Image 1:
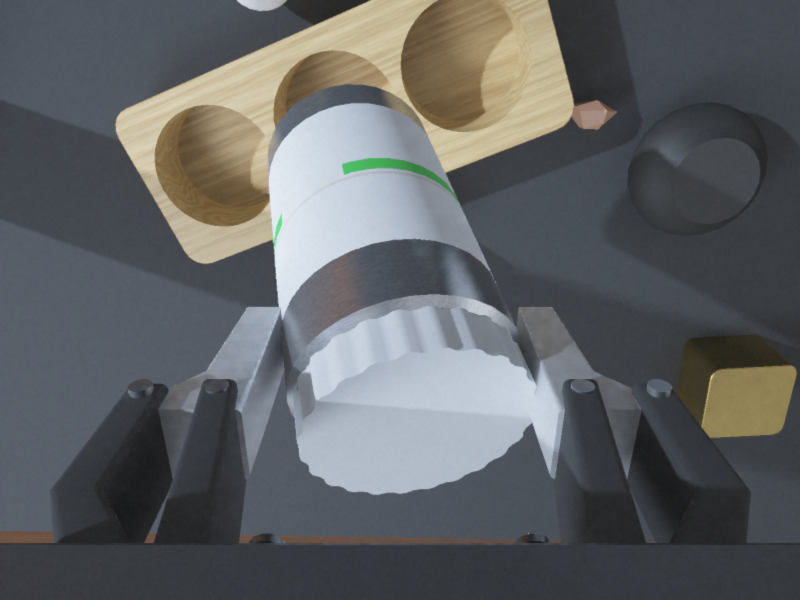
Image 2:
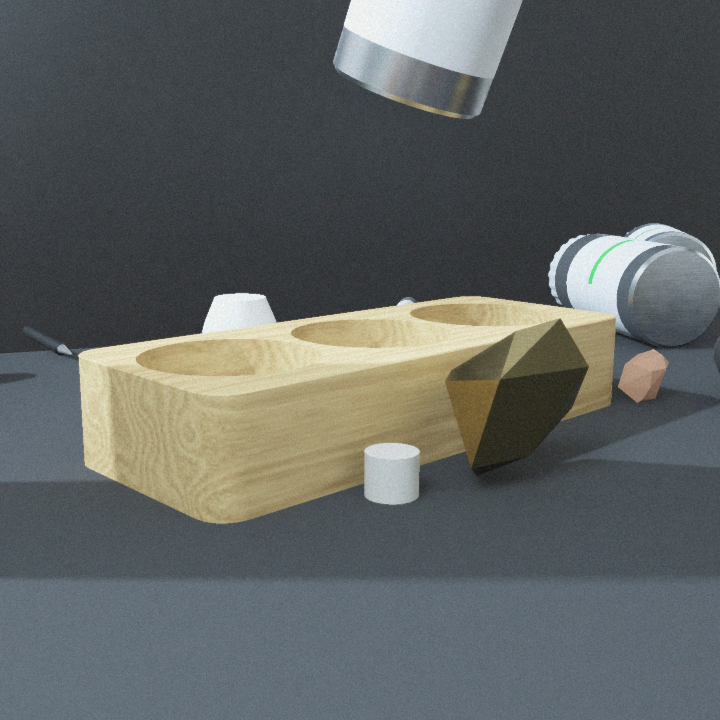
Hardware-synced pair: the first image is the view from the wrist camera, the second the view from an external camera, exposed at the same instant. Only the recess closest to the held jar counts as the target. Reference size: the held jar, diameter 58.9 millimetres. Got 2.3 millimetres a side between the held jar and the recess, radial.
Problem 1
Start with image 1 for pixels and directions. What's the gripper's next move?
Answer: Swing the held jar's back end 11° to the left and 19° toward the top of the picture, pivoting on its leading end. Move the held jar 13.2 mm to the left. Then guide it straight in.
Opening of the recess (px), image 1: (336, 118)
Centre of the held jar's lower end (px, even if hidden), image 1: (349, 159)
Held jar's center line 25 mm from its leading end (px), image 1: (359, 198)
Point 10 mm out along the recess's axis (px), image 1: (334, 121)
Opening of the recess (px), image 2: (371, 332)
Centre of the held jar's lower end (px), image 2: (405, 92)
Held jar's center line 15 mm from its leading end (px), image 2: (418, 53)
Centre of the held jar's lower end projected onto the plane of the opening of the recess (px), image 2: (401, 330)
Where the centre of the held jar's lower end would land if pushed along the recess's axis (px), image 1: (363, 119)
